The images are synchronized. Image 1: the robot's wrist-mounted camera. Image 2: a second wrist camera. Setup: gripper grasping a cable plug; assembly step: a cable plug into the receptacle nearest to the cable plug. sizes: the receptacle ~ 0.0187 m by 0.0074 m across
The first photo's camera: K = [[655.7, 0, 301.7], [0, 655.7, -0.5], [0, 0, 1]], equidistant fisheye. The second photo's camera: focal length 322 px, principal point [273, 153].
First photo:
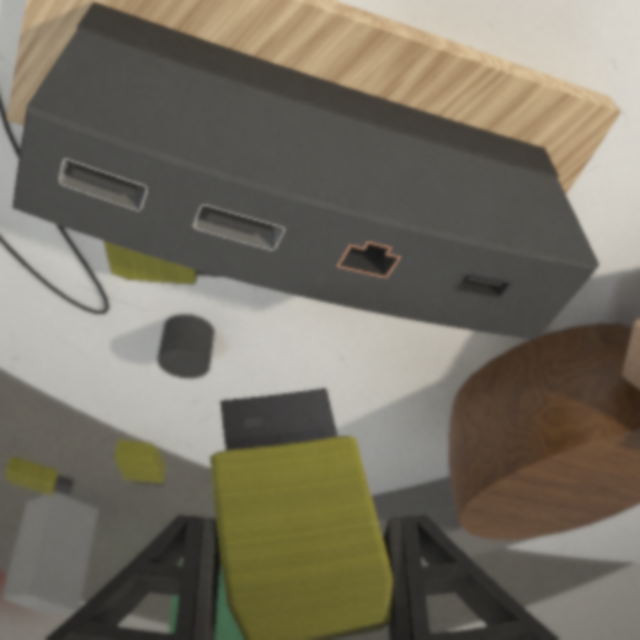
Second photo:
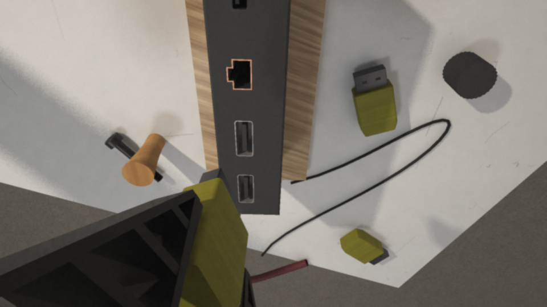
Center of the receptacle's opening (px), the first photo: [238, 228]
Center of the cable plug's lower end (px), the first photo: [274, 402]
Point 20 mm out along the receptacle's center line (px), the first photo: [231, 296]
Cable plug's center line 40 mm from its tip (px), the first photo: [315, 625]
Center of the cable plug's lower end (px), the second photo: [222, 192]
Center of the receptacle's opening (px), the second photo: [244, 139]
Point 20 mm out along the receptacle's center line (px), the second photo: [240, 166]
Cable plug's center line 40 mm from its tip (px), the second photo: [195, 292]
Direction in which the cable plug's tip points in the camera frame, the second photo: [0.01, -0.44, 0.90]
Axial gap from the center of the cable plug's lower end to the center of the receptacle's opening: 45 mm
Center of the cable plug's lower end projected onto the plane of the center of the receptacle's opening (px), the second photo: [236, 123]
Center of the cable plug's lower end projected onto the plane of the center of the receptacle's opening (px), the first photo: [280, 228]
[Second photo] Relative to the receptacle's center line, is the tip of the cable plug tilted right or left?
Right
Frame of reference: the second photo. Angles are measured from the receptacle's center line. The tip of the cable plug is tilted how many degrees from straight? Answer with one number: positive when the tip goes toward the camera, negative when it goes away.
-9.8°
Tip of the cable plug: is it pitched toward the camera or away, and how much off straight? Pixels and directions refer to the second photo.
Away, 9.8°
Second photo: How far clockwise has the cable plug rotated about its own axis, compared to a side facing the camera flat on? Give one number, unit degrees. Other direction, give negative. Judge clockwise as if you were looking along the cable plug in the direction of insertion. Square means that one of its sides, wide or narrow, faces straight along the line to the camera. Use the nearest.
-35.8
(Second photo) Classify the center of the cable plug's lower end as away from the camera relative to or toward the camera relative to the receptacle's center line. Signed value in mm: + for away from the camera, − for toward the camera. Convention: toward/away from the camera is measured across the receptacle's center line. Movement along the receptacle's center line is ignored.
-8
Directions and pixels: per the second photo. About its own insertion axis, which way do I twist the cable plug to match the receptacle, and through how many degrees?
Clockwise, through 20.7 degrees.
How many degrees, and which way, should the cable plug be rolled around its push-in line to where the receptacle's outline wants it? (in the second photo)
20.7° clockwise.
